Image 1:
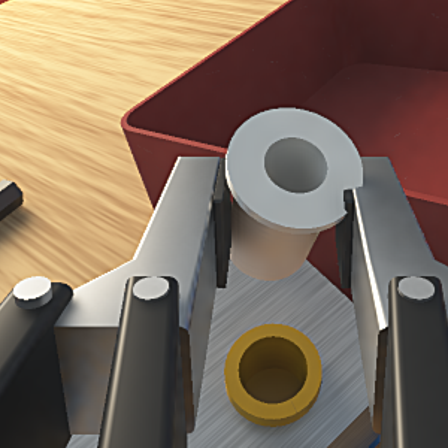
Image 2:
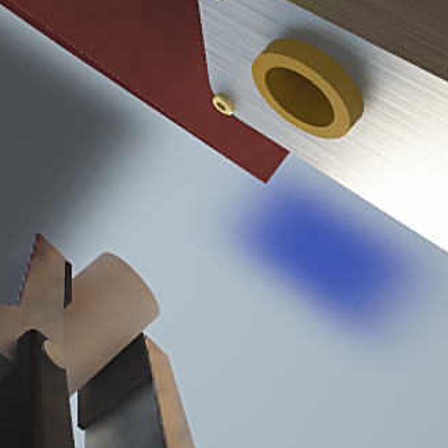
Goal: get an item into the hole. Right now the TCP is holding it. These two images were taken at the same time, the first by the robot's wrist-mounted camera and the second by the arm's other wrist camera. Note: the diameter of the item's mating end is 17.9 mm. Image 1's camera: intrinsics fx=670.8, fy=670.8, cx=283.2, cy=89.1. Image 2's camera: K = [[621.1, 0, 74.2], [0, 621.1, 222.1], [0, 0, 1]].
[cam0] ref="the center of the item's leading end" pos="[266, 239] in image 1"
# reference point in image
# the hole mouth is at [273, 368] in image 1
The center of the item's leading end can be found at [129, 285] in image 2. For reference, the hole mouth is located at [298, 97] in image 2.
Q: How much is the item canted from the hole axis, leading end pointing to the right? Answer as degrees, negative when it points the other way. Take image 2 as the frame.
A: 6
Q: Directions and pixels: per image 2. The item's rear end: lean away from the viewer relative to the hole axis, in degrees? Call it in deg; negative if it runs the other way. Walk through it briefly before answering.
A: If it were straight, the item would be seen about 86° from end-on
It's seen about 72° from end-on
Its rear end leans 86 - 72 = 14° toward the viewer, so its leading end points away from the viewer
Answer: -14
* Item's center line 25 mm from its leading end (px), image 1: [290, 178]
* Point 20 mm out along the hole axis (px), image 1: [272, 329]
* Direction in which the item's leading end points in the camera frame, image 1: [-0.19, 0.61, 0.77]
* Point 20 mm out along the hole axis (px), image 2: [238, 163]
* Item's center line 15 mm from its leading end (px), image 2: [77, 330]
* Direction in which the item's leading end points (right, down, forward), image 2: [0.74, -0.60, 0.31]
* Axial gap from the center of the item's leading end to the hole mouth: 55.5 mm
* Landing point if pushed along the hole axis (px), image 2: [298, 100]
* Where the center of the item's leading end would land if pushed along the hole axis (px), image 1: [270, 366]
